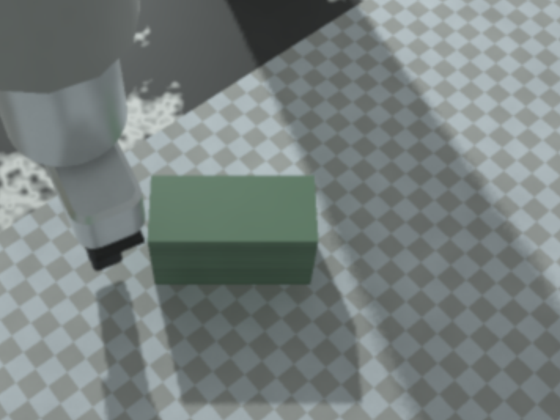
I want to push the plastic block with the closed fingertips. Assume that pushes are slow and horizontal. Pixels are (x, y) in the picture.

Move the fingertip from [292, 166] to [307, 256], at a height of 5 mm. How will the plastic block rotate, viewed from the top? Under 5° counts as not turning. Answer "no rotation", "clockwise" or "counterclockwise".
clockwise
